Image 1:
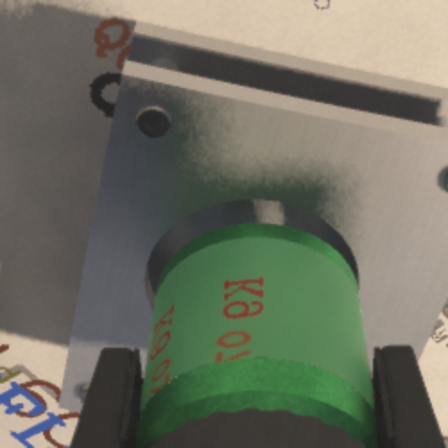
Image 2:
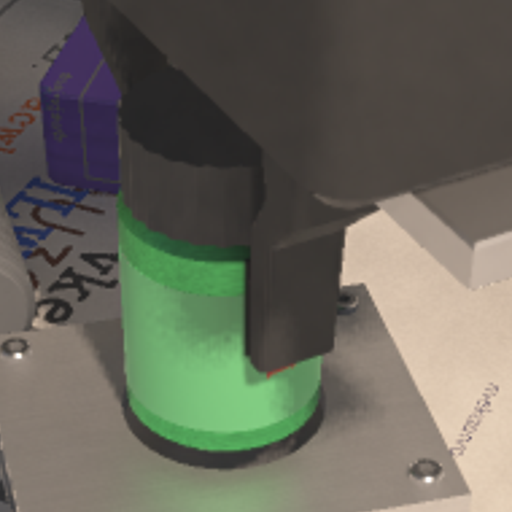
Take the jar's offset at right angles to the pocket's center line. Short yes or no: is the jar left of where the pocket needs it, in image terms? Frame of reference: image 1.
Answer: No
